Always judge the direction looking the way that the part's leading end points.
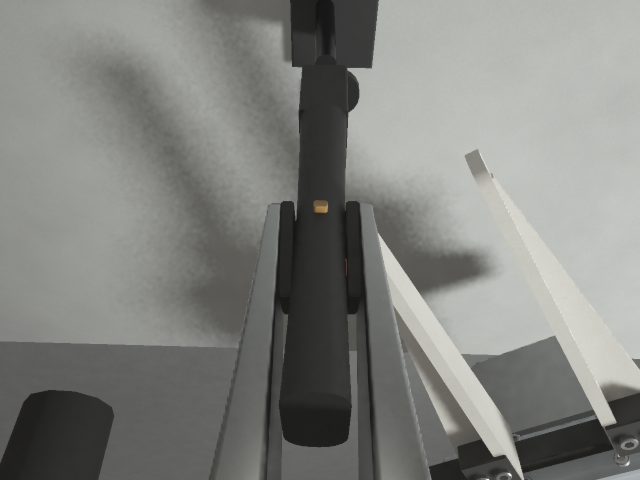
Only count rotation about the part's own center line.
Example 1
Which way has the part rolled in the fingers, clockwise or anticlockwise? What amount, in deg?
0°
